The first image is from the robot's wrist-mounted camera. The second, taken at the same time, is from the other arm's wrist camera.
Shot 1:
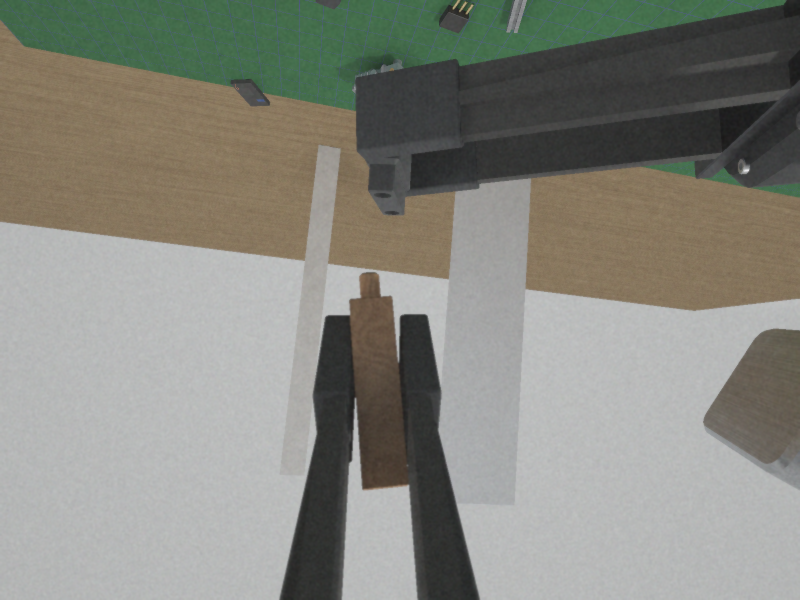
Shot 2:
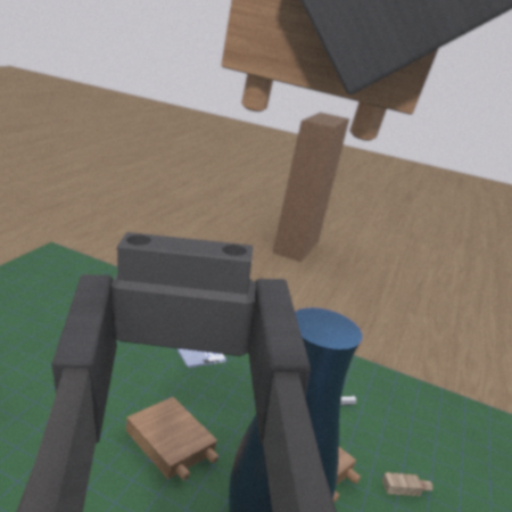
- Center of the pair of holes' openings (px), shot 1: (387, 204)
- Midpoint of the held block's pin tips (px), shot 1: (369, 283)
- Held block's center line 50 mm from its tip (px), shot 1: (383, 463)
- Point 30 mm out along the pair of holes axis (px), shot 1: (382, 291)
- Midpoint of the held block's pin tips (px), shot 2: (307, 121)
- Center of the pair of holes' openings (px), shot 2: (186, 245)
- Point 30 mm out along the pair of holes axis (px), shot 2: (191, 110)
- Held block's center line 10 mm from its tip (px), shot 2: (320, 71)
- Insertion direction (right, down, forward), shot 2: [-0.05, 0.89, 0.46]
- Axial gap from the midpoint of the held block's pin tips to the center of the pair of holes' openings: 29.6 mm
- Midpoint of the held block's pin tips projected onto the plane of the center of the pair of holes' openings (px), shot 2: (288, 255)
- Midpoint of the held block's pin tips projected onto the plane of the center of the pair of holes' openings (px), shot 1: (375, 183)
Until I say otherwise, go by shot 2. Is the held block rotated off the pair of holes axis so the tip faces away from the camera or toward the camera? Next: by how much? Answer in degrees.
Away, 9°
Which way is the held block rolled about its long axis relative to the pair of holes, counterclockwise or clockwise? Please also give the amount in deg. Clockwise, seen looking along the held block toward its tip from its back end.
Clockwise, 10°
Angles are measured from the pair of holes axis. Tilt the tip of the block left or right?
Right
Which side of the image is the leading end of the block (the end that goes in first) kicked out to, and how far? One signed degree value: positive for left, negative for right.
6°
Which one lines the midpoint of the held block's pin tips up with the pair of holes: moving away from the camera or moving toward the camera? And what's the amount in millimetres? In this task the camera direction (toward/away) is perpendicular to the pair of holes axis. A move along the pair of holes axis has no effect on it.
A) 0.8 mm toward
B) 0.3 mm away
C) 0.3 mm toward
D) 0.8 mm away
D
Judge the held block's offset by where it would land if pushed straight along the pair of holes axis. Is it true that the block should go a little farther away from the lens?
Yes
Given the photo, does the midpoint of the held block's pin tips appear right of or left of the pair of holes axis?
Right
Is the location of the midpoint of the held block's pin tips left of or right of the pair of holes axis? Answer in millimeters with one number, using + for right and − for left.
23.2
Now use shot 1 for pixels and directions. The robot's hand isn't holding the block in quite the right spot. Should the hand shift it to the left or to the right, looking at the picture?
It should shift it to the right.
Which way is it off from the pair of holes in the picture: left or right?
Left
